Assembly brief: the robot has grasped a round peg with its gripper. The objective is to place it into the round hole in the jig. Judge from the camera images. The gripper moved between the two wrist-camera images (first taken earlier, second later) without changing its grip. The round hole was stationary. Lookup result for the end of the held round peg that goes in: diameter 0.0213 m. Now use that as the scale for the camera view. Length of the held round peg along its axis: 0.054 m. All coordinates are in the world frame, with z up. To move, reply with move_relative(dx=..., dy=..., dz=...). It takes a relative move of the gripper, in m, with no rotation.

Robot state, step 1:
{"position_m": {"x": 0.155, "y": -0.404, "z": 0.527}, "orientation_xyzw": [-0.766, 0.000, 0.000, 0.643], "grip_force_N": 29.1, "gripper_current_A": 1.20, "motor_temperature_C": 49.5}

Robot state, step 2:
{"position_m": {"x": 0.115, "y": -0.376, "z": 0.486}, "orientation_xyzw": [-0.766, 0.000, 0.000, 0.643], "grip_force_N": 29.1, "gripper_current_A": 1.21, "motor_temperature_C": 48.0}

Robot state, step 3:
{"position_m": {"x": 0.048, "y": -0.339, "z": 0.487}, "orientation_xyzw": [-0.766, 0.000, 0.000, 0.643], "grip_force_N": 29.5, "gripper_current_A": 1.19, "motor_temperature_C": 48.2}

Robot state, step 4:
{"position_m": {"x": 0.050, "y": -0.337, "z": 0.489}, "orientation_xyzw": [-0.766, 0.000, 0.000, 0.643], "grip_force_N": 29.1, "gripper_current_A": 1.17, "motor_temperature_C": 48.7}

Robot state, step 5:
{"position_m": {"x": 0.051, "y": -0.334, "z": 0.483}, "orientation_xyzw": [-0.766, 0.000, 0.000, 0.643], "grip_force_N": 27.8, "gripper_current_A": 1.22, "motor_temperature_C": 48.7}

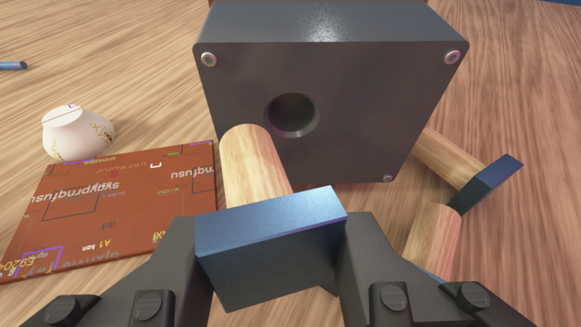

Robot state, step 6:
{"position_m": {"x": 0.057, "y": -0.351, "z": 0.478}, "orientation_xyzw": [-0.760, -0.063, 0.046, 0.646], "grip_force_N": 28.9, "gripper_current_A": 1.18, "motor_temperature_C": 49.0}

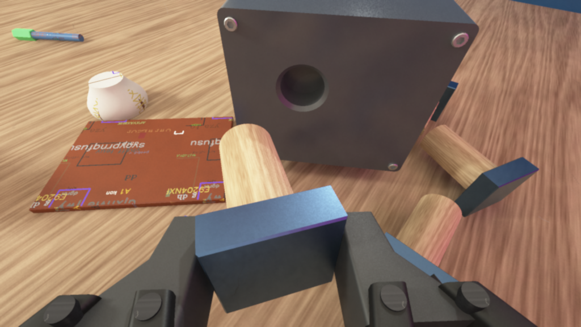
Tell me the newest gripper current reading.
1.18 A
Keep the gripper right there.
move_relative(dx=0.000, dy=0.000, dz=0.000)
